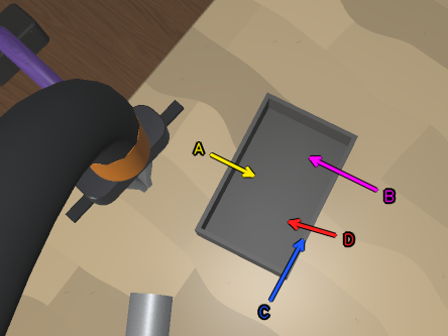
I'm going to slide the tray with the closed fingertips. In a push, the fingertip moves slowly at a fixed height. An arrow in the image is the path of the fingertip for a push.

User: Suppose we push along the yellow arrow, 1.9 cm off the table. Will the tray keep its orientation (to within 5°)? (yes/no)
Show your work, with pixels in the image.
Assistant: The push goes from (211, 154) to (252, 175).
In the image, it goes mostly right.
The center of mass is at (276, 187).
The push's line passes through the center of mass.
Pushing right, through the center of mass, slides it with almost no turn.
Answer: yes
